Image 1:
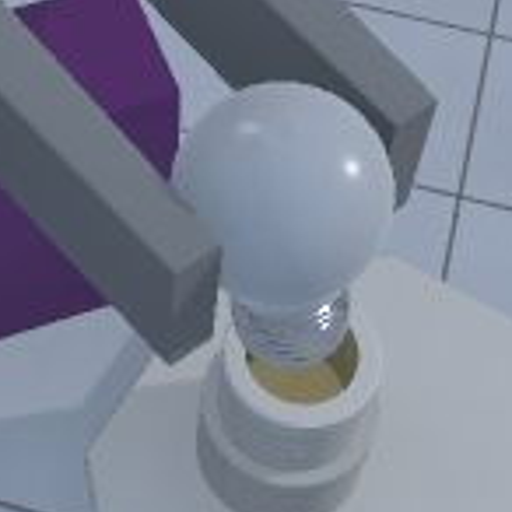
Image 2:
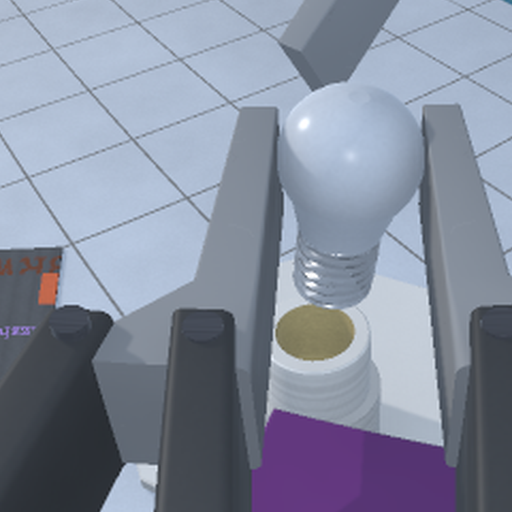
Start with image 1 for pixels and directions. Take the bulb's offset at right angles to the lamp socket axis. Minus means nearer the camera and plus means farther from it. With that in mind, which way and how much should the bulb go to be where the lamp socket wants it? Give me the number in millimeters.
+2.5 mm

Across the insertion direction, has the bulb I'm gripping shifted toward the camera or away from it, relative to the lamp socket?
It has shifted toward the camera.

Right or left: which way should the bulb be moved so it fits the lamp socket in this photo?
right

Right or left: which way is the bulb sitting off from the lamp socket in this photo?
left

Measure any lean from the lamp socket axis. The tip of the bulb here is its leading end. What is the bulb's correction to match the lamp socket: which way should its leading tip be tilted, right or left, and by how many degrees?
Left, 7 degrees

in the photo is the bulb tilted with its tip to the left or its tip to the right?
right

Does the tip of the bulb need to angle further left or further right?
Further left

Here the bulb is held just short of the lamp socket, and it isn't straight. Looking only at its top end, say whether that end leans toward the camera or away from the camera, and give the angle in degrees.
Toward the camera, 3°
